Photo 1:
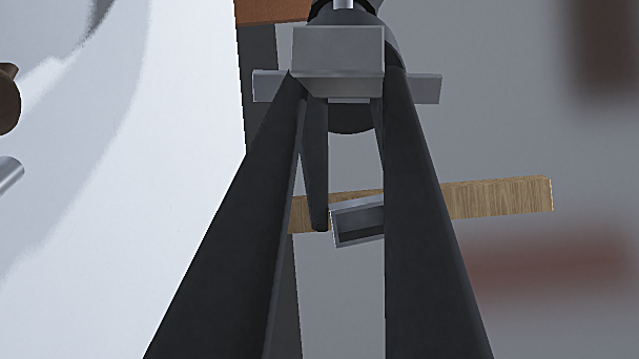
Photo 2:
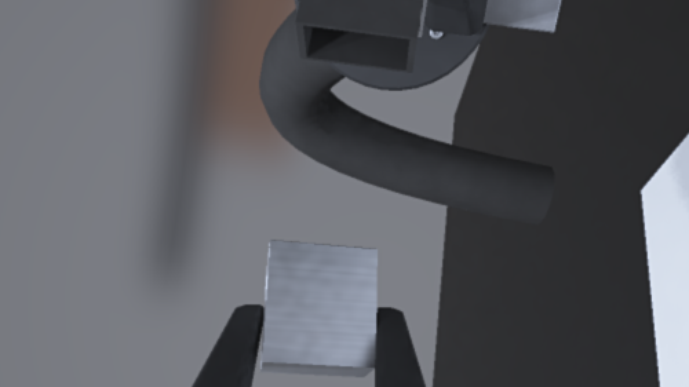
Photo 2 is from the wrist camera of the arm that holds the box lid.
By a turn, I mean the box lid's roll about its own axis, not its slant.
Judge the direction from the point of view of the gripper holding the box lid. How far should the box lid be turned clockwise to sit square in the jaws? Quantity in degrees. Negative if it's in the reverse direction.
-10
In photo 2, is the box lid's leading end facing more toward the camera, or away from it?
Away
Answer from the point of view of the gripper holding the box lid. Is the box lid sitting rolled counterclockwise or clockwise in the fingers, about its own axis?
Clockwise
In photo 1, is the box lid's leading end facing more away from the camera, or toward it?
Toward
